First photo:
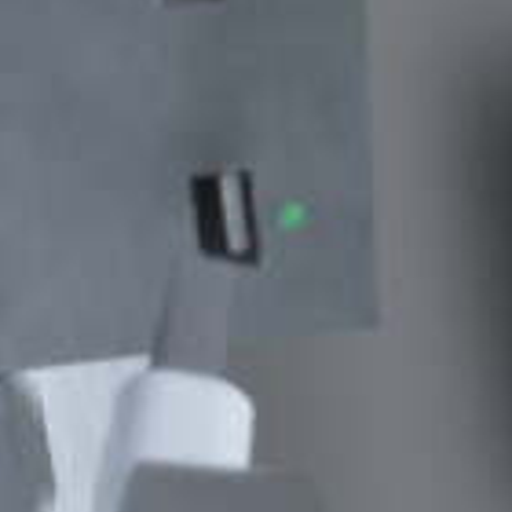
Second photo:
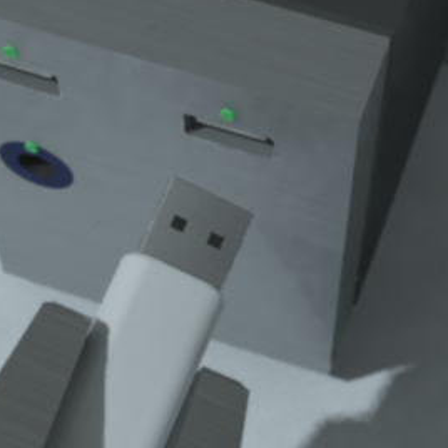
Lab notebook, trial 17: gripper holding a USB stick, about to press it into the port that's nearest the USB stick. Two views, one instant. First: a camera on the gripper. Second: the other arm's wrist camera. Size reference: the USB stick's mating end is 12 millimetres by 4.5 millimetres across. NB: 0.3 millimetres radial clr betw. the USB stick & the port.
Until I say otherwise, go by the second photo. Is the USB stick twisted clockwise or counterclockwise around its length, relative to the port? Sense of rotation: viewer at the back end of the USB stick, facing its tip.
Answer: Clockwise

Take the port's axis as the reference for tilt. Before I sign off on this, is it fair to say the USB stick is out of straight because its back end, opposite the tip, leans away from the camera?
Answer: Yes

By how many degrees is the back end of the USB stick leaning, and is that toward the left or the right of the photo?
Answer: 2°, toward the left.

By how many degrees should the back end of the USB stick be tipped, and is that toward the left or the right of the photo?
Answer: 2°, toward the right.

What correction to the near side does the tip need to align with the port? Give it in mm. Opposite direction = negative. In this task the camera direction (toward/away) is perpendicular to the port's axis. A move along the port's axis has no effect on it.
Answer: 3.3

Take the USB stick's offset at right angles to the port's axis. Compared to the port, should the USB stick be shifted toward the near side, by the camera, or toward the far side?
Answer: Toward the near side, 3.3 mm.
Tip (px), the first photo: x=191, y=305
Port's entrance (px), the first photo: x=224, y=222
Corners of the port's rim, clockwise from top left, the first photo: x=185, y=176, x=249, y=167, x=262, y=266, x=201, y=273
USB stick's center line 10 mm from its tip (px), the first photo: x=178, y=406
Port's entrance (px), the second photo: x=228, y=136
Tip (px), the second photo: x=210, y=198
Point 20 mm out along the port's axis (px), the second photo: x=176, y=262
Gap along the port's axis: 7.9 mm
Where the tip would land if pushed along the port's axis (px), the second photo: x=230, y=150
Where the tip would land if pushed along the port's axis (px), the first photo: x=184, y=229
